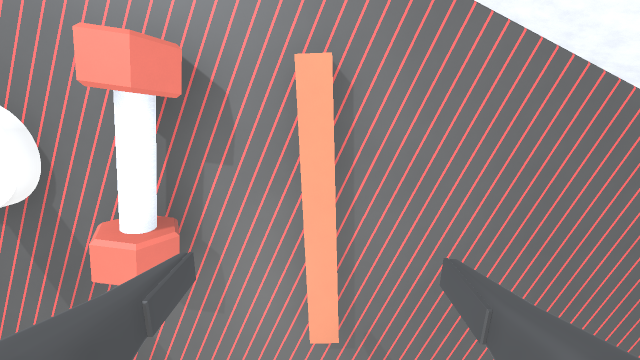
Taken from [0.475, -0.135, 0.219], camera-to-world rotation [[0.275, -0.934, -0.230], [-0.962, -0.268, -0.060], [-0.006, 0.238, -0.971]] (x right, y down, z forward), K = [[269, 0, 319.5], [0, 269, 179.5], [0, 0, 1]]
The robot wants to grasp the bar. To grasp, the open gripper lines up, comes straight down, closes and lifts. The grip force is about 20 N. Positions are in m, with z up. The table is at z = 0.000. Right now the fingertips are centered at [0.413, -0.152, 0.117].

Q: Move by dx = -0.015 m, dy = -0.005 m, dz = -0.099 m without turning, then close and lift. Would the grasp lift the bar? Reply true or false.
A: true

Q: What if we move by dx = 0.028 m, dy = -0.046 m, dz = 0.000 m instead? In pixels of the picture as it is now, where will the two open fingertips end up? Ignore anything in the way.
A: [315, 234] and [569, 240]

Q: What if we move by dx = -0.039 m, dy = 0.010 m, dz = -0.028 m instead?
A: [188, 293] and [375, 298]
